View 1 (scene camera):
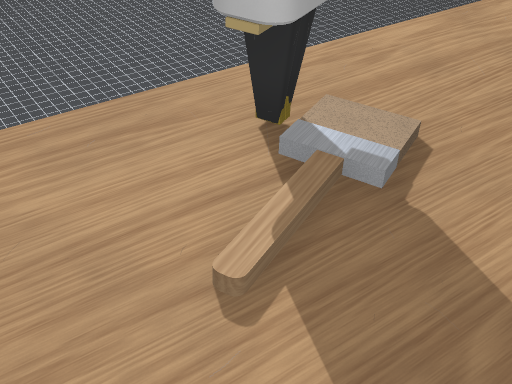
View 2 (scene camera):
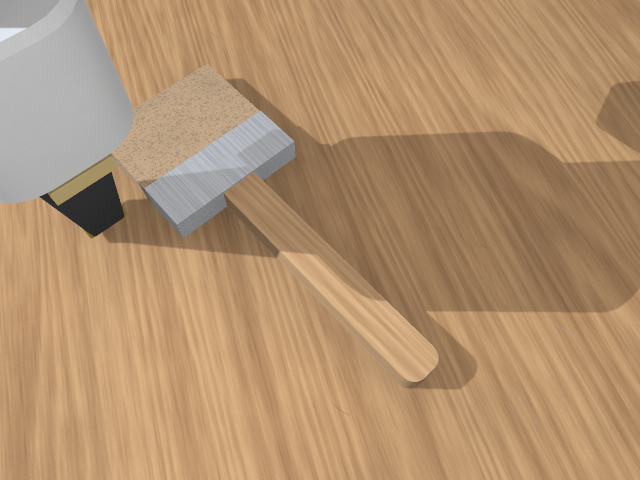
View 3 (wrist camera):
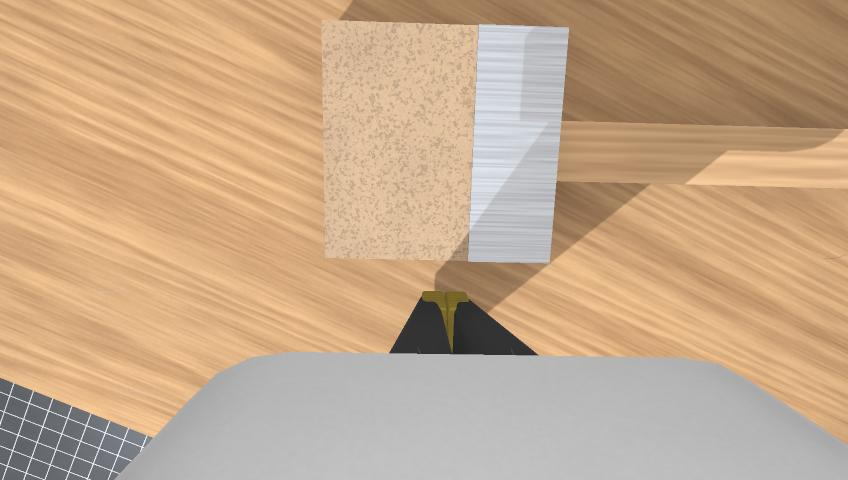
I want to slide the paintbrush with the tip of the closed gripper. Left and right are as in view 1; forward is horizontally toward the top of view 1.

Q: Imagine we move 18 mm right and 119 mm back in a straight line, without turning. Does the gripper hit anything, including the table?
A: Yes.
